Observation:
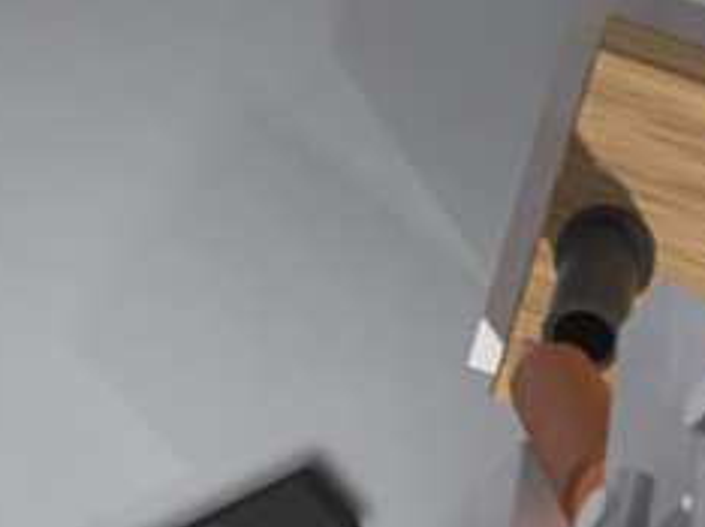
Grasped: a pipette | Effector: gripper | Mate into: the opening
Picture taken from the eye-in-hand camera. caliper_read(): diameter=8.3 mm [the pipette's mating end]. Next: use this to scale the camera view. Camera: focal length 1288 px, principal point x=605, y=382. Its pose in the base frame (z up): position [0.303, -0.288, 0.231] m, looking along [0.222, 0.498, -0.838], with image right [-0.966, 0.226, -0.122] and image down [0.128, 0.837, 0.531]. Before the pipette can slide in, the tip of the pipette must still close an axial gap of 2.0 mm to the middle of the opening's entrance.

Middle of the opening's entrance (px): x=582, y=338
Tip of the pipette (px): x=526, y=341
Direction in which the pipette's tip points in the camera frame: [-0.20, -0.26, 0.94]
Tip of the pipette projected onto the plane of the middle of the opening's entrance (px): x=529, y=334
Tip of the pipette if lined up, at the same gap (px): x=580, y=345

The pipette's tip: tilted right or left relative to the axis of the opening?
Left

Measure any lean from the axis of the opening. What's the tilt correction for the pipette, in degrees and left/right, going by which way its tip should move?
12.7° right

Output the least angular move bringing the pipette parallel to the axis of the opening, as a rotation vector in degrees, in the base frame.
[-12, 22, 0]

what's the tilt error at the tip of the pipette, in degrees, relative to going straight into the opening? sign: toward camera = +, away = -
-21.5°

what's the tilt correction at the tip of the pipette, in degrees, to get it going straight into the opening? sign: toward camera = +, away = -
+21.5°

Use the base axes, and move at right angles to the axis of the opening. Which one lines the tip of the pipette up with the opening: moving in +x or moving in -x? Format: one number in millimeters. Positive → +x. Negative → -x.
-7.5

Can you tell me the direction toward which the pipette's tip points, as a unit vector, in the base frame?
[0.37, 0.21, -0.91]

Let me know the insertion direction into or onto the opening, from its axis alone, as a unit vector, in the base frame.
[0.00, 0.00, -1.00]
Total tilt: 24.9 degrees
